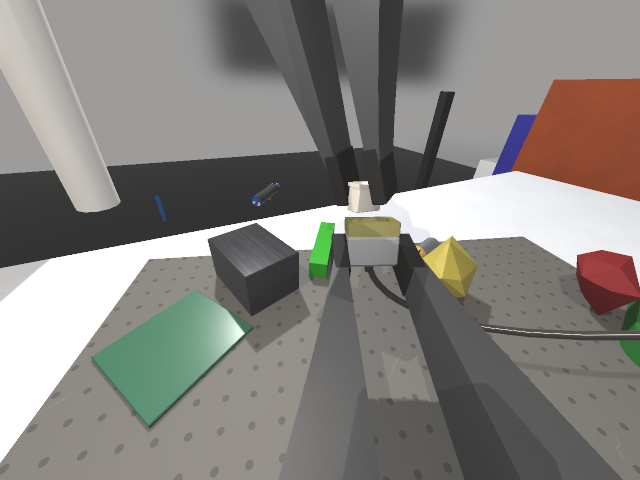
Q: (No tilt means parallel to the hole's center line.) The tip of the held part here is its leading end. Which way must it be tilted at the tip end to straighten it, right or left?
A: right
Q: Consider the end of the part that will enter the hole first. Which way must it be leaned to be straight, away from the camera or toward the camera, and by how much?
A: Toward the camera, 4°
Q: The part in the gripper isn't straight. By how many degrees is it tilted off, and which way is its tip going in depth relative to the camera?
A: 4°, tip away from the camera
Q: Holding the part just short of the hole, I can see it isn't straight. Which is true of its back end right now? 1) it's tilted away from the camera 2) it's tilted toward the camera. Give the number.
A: 2
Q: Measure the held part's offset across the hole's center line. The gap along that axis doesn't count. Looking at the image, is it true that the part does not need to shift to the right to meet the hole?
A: No
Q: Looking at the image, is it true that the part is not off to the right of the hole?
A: Yes
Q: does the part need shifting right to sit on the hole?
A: yes
